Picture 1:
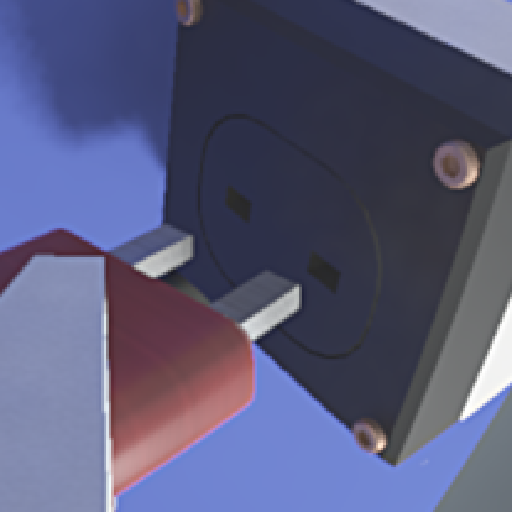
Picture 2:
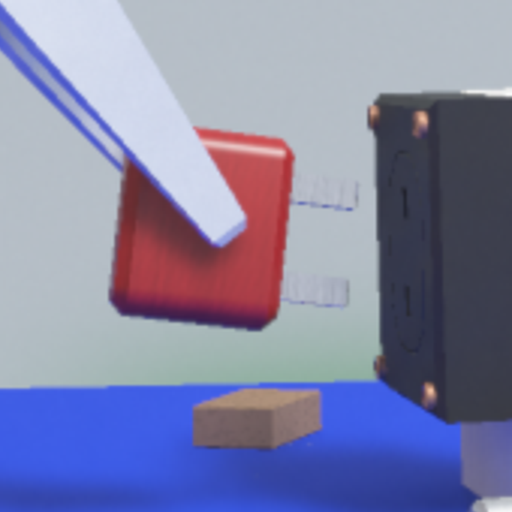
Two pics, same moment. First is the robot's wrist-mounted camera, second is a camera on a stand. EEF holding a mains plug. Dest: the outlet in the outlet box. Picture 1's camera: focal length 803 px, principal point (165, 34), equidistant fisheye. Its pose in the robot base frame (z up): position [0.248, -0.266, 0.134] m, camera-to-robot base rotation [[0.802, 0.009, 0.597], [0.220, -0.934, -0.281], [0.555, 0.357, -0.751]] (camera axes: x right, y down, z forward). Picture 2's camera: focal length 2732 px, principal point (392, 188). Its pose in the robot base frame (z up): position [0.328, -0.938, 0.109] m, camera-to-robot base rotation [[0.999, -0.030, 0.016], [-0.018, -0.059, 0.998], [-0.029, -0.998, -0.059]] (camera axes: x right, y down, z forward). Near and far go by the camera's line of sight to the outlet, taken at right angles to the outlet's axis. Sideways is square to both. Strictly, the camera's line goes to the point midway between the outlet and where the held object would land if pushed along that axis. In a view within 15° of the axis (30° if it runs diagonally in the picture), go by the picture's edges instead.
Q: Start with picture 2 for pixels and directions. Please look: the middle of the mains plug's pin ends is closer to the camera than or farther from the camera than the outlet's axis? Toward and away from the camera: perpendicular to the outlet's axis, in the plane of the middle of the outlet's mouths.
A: Farther
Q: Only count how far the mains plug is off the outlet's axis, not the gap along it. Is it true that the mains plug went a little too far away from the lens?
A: Yes
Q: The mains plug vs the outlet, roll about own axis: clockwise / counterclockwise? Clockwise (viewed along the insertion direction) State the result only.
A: Counterclockwise
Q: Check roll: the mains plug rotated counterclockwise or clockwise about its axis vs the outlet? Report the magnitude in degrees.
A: 9.6° counterclockwise
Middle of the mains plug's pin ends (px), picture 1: (229, 262)
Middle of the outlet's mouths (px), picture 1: (278, 236)
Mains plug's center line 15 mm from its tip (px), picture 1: (158, 302)
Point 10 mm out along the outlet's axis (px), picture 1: (231, 255)
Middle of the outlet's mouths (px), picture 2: (406, 252)
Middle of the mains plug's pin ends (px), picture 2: (351, 244)
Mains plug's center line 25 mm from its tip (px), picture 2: (241, 231)
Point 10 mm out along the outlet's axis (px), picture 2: (362, 254)
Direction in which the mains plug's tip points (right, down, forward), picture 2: [0.97, 0.12, 0.20]
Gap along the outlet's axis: 12.2 mm
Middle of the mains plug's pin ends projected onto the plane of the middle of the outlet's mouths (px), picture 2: (405, 242)
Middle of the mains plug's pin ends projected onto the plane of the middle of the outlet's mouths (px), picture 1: (287, 238)
